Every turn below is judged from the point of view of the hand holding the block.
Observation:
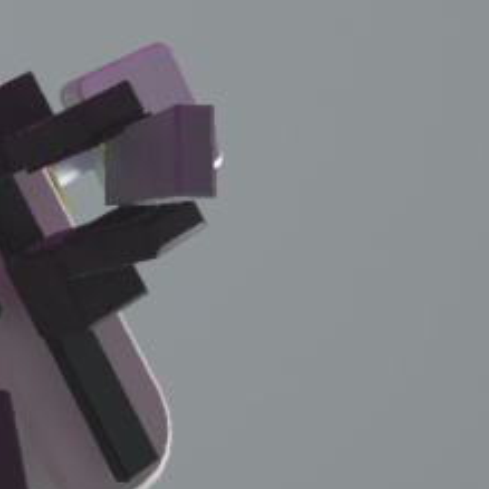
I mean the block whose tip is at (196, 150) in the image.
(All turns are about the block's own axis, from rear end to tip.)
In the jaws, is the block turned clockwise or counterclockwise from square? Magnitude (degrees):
counterclockwise, 28.8°

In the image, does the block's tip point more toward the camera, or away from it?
toward

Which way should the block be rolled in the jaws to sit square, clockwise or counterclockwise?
clockwise
